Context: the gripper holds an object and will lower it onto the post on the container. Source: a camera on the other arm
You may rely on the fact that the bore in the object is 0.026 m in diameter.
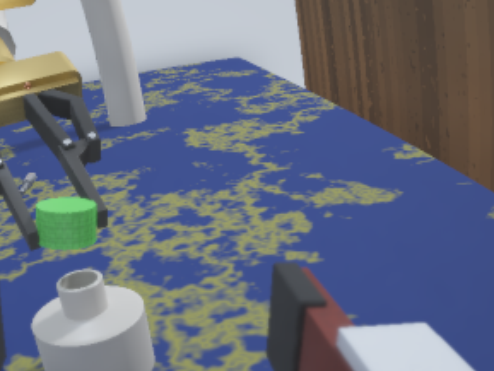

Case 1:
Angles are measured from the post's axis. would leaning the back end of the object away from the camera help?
no

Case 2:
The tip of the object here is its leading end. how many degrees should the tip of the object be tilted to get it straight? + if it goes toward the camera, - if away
-3°

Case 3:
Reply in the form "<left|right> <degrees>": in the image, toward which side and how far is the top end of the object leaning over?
right 11

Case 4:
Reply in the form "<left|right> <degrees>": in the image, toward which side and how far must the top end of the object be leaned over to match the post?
left 11

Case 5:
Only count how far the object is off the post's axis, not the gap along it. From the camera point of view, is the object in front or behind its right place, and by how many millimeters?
Behind, 5.3 mm

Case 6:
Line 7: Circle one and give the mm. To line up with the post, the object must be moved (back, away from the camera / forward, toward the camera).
Forward, toward the camera, 5.3 mm

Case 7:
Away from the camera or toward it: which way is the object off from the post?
away
